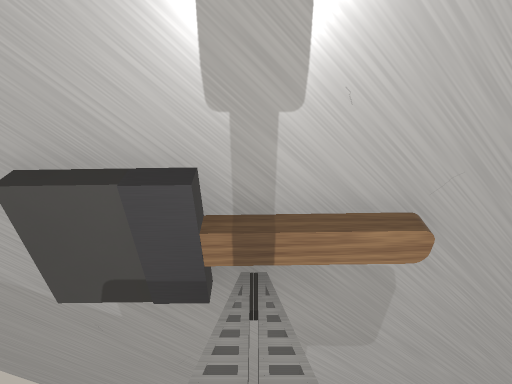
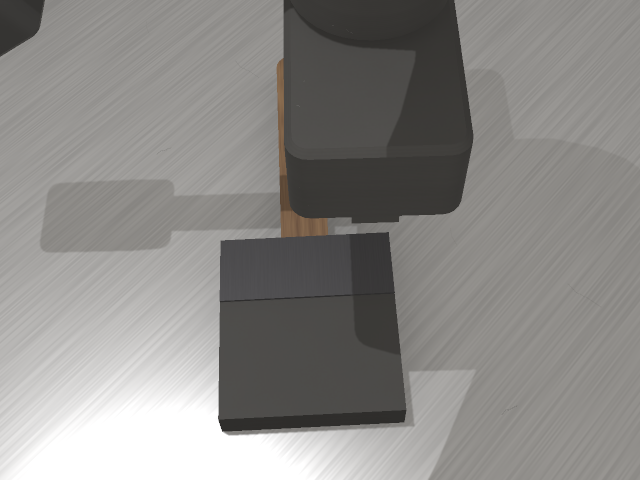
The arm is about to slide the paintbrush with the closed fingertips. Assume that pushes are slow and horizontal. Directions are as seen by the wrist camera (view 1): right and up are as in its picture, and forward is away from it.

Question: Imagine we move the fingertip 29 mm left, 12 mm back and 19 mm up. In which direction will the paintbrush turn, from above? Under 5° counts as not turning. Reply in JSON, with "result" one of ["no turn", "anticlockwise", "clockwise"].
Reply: {"result": "no turn"}
